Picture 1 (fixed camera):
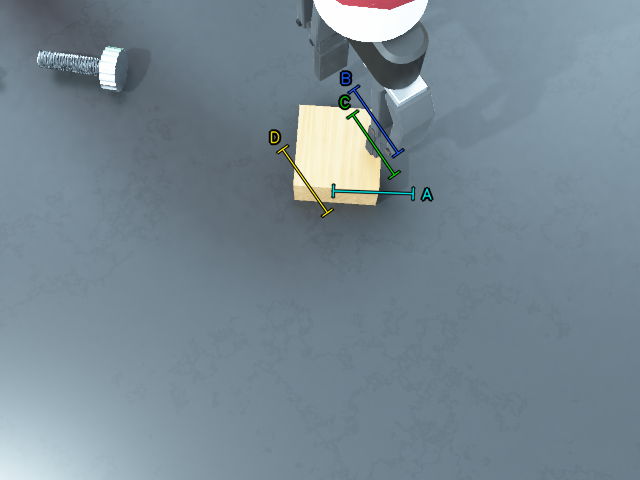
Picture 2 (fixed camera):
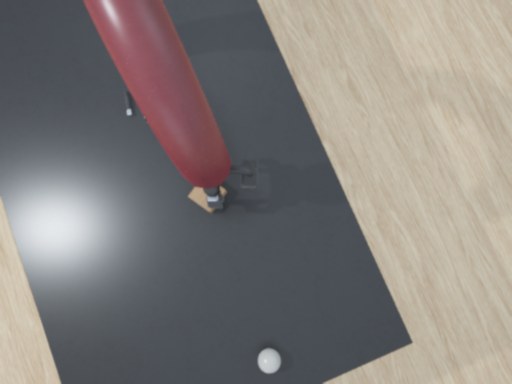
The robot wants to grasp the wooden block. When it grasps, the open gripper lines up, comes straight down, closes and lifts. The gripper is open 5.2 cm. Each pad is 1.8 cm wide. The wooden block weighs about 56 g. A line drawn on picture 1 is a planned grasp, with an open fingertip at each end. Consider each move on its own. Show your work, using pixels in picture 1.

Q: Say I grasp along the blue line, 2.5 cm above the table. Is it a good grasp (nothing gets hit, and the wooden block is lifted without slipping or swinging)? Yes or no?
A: Open fingertips: [353, 89] and [398, 153]
Way in: clear.
The fingers overlap it by 0.7 cm from their tips.
They meet a corner or a slope.
That's too steep for friction to hold.
Answer: No

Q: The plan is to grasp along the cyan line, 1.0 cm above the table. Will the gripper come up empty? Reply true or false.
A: Open fingertips: [333, 190] and [413, 193]
Way in: a finger hits the wooden block at [333, 188].
Answer: true
